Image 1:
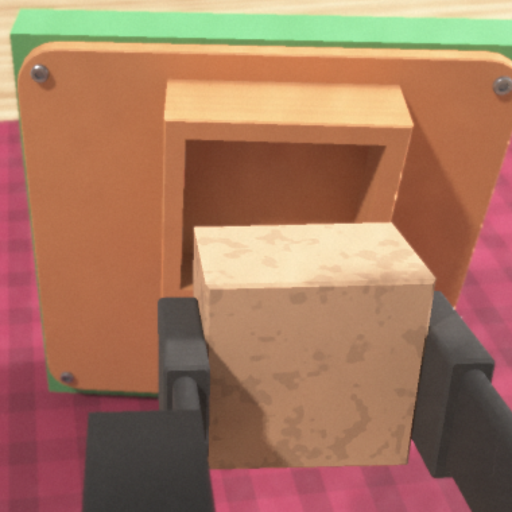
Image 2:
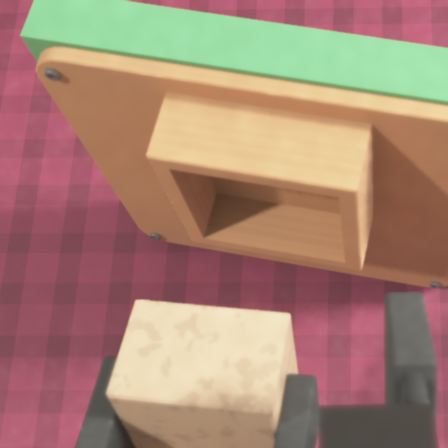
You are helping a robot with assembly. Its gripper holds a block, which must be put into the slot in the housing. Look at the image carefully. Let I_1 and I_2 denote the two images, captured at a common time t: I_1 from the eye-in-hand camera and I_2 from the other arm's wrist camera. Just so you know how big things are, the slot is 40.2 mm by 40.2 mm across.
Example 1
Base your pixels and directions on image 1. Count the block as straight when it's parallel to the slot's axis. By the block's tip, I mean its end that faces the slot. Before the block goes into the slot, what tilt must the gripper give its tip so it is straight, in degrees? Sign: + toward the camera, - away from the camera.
+14°
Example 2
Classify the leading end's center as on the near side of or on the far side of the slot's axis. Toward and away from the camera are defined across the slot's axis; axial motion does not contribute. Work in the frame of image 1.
near side
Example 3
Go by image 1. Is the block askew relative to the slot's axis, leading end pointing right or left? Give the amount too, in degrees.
left, 7°
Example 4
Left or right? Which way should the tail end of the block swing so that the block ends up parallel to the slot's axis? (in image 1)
left
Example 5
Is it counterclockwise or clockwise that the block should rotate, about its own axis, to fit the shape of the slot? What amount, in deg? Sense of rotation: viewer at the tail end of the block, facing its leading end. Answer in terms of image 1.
clockwise, 1°
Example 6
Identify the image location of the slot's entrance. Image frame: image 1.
[275, 223]
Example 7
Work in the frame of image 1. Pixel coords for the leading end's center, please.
[286, 311]
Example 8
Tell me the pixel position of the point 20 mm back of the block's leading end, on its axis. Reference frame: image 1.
[308, 368]
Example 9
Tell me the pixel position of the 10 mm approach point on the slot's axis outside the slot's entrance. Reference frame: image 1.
[277, 251]
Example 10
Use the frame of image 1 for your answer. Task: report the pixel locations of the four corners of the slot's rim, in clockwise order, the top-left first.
[185, 139], [386, 145], [353, 297], [179, 289]
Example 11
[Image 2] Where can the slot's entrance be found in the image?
[264, 219]
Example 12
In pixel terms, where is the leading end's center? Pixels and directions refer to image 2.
[223, 345]
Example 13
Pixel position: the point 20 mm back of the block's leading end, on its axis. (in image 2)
[205, 423]
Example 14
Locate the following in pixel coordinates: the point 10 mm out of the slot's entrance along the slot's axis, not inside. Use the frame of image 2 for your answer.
[255, 255]
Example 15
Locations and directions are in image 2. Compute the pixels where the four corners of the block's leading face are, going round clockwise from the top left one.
[139, 299], [288, 313], [297, 385], [168, 373]
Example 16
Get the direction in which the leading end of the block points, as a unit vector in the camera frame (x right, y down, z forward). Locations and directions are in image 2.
[0.11, -0.82, 0.56]
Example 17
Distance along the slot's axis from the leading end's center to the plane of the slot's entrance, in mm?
35.4 mm
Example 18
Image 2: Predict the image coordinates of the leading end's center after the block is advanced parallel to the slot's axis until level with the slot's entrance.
[259, 208]
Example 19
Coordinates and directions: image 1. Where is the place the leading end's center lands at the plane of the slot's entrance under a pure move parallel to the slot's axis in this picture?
[275, 199]
